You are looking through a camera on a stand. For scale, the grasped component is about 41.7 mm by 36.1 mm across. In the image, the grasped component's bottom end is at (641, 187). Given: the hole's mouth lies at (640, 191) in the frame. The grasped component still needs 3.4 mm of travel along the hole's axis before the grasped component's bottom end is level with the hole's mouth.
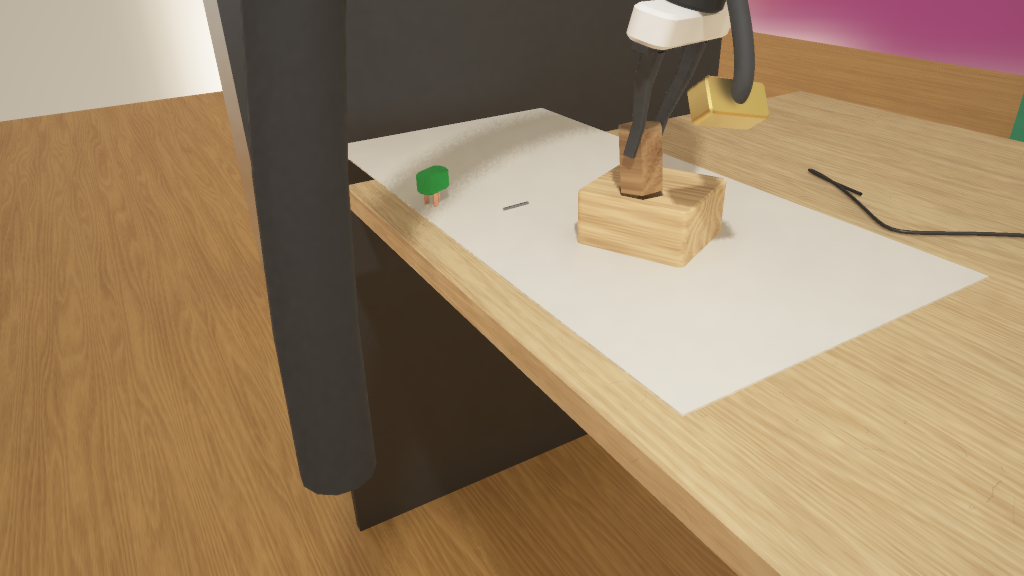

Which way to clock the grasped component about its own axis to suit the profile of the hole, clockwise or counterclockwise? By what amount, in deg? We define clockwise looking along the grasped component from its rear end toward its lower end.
2 deg counterclockwise

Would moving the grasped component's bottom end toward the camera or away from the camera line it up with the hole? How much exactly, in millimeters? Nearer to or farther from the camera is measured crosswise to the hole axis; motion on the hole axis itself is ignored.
Can't tell exactly from this view: probably between 6.0 mm toward and 5.0 mm away. I'd look again from closer, or from another side.

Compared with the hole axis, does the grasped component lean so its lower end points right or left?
Right
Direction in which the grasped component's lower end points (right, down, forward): [0.11, 0.87, 0.47]
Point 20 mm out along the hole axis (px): (642, 169)
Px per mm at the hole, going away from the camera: 0.4
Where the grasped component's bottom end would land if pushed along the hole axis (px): (640, 191)
